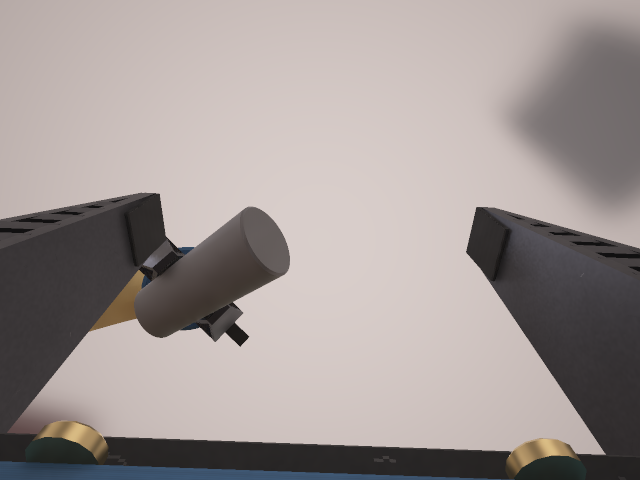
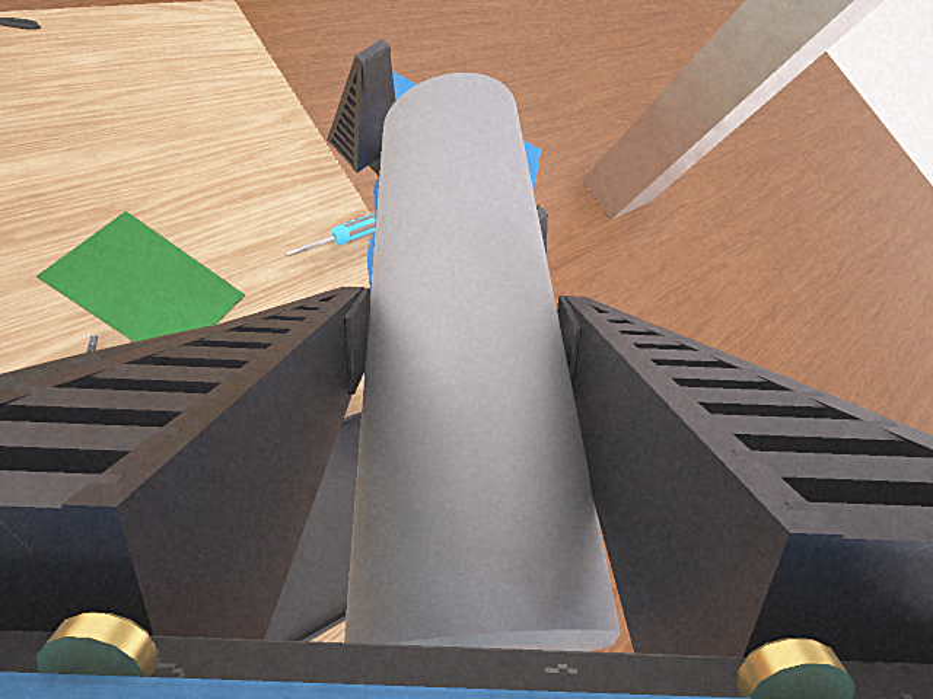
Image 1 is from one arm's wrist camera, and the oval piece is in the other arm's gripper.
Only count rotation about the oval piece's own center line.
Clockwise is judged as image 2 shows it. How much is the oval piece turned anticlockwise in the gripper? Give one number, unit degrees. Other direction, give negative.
18
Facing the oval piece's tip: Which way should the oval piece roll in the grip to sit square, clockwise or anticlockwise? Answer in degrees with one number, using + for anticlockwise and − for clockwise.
18
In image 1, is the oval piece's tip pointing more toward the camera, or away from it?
Toward
